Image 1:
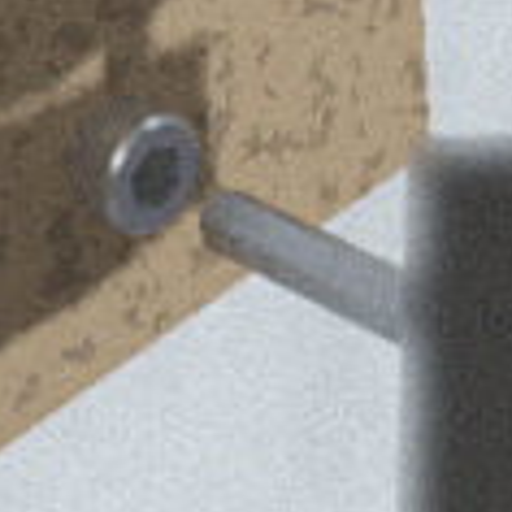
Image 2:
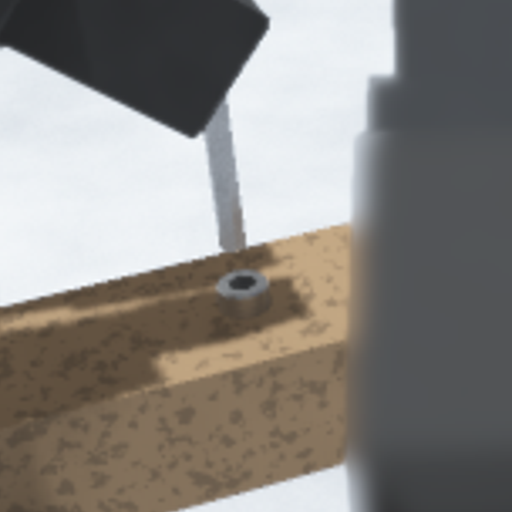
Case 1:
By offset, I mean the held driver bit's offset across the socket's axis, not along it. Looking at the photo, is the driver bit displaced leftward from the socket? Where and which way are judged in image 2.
Yes
